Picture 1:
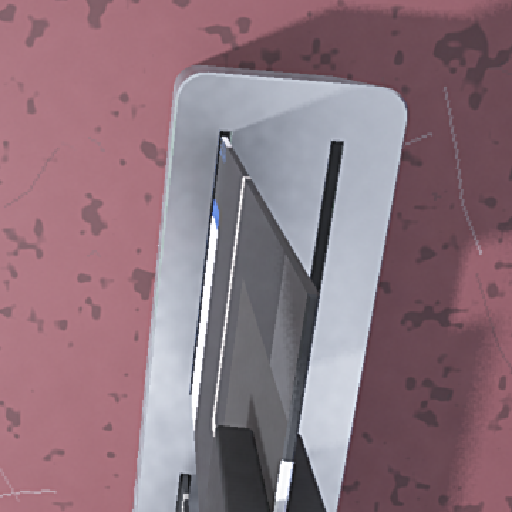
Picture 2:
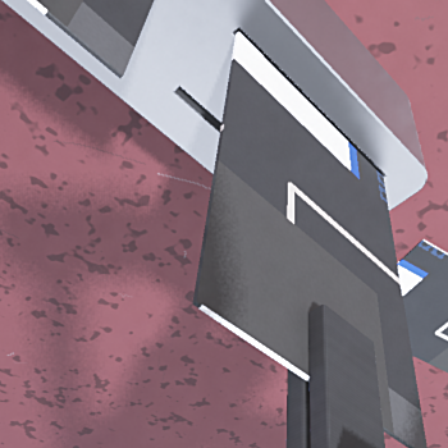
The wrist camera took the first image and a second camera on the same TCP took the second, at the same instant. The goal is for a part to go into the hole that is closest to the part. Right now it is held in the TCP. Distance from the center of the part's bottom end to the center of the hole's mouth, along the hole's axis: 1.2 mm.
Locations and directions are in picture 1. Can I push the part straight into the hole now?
Yes. It's lined up and straight, so slide it straight in.
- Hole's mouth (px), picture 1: (209, 269)
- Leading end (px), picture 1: (208, 272)
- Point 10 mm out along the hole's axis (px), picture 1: (212, 286)
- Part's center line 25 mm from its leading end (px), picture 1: (216, 320)
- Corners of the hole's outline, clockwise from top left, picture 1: (220, 132), (231, 133), (200, 393), (190, 392)
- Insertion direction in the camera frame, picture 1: [0.06, -0.24, 0.97]
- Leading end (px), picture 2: (316, 111)
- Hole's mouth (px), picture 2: (315, 110)
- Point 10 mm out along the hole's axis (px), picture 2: (316, 131)
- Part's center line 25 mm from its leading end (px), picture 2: (318, 168)
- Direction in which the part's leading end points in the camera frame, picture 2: [0.01, -0.71, 0.70]
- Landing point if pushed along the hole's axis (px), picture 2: (315, 109)
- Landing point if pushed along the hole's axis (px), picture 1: (207, 270)
